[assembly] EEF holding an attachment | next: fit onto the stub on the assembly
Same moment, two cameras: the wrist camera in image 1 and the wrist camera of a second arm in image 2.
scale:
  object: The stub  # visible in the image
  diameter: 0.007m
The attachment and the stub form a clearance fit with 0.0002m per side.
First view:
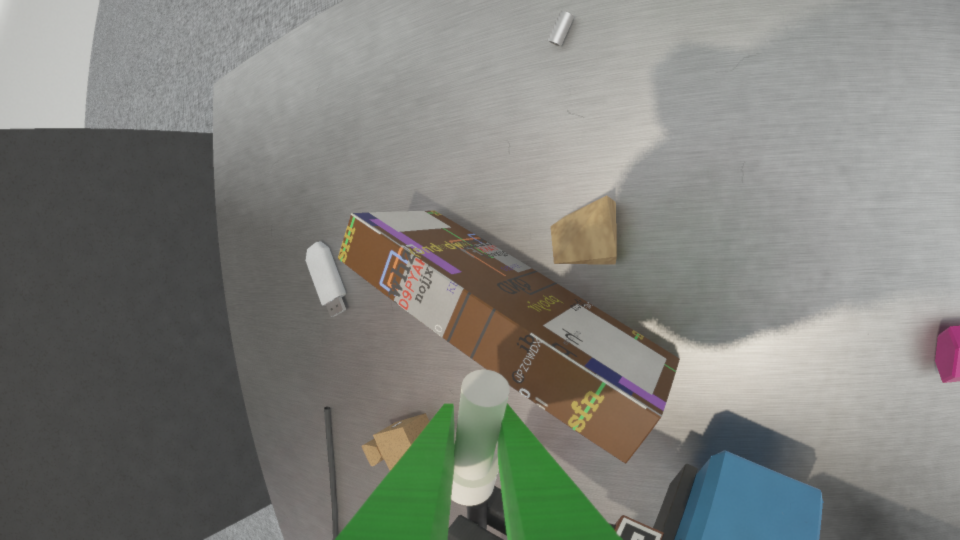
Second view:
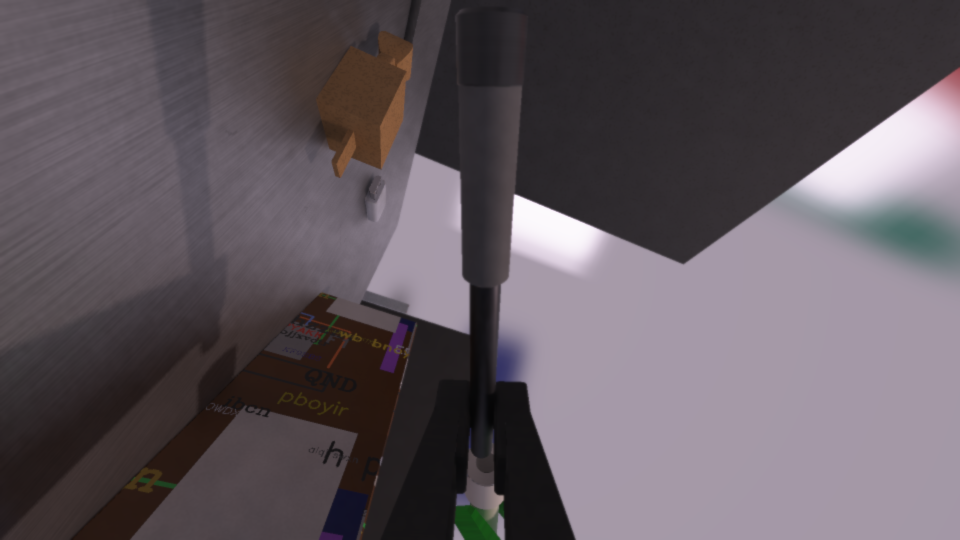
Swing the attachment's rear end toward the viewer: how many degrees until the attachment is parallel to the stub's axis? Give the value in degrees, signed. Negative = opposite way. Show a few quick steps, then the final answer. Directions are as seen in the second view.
Leading end at (486, 462)
30 mm back along its center line: (484, 514)
If it were straight, that would be at (484, 503)
The difference has a component of 10.5 px toward the viewer
At about 3.01 px/mm, that's 10.5 / 3.01 = 3.5 mm
Its rear end leans asin(3.5 / 30) = 7° that way, so its leading end points away from the viewer
Answer: -7

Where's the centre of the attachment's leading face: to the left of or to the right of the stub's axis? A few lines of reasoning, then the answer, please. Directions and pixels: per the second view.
Leading end at (486, 462), stub at (481, 447)
Gap along the axis ≈ 12.3 mm
Pushed straight on, it lands at (487, 441)
Its miss has a component of 5.8 px to the right
Scale that way ≈ 3.11 px/mm
Offset = 5.8 / 3.11 = 1.9 mm
Answer: Right

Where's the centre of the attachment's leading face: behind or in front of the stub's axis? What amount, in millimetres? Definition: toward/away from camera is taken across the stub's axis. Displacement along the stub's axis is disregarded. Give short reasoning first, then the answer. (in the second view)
The second view: leading end at (486, 462), stub at (481, 447)
The first view: leading end at (468, 483), stub at (476, 499)
Let g be the gap along the axis, d the offset away from the second view's camera, and s the offset to the right in the second view
s ≈ 1.9 mm
In the second view it looks 4.5 mm out along the axis: 0.49 g - 0.87 d + 0.01 s = 4.5
In the first view it looks 5.2 mm out along the axis: 0.47 g + 0.47 d - 0.75 s = 5.2
Solving: g = 12.3 mm, d = 1.8 mm
Answer: 1.8 mm behind

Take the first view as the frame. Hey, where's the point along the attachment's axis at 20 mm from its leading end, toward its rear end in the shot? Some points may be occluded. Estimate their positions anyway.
(474, 450)

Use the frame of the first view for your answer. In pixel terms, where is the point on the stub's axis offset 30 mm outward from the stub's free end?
(476, 450)

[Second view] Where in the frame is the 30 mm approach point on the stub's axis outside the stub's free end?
(480, 493)

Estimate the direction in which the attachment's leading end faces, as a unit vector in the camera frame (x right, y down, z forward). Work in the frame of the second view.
[0.02, -0.91, -0.41]

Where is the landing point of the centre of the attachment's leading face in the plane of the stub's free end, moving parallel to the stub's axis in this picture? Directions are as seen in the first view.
(468, 501)

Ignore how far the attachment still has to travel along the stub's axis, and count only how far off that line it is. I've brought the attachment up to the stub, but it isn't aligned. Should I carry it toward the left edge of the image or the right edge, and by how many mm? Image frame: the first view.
The right edge, 2.6 mm

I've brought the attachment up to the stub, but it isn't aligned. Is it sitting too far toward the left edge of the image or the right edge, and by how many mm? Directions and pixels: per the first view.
The left edge, 2.6 mm
